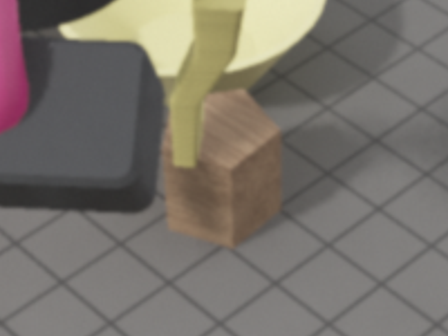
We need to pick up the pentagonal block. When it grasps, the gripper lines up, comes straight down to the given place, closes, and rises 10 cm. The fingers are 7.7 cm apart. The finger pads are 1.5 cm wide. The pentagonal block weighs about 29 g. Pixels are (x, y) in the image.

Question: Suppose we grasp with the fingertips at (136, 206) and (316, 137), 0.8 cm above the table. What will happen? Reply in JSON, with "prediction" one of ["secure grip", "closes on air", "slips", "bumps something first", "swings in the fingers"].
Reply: {"prediction": "secure grip"}
